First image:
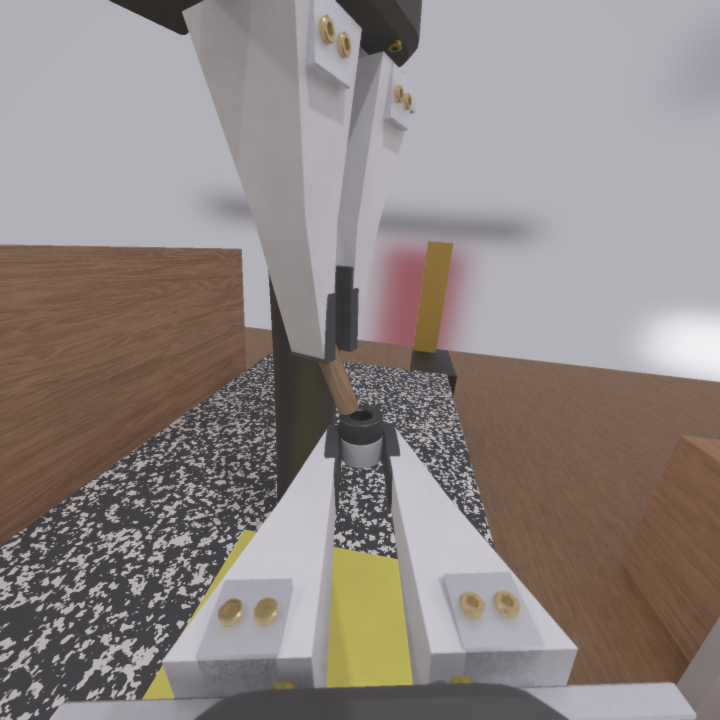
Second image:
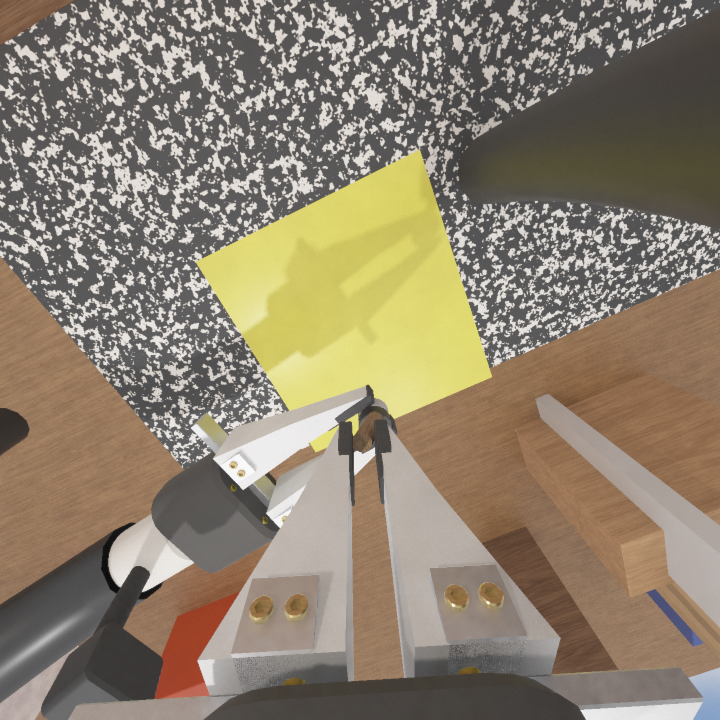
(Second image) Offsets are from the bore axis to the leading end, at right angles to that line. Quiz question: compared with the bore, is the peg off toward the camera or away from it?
Toward it
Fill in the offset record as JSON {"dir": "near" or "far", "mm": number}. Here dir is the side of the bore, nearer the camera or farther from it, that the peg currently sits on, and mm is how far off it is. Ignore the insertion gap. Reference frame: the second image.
{"dir": "near", "mm": 7.1}
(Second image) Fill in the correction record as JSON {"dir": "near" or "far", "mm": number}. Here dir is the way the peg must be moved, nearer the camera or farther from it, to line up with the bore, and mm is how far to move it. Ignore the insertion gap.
{"dir": "far", "mm": 7.1}
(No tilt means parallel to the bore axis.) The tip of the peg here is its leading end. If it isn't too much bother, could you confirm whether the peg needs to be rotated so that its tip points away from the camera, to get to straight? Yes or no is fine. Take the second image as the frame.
No
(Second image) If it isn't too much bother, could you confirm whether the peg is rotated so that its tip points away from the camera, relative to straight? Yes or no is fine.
Yes
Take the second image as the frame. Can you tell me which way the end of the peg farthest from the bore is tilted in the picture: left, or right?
Left
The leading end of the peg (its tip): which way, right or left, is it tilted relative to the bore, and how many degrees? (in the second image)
Right, 12°
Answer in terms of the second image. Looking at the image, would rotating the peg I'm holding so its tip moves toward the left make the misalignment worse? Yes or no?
No
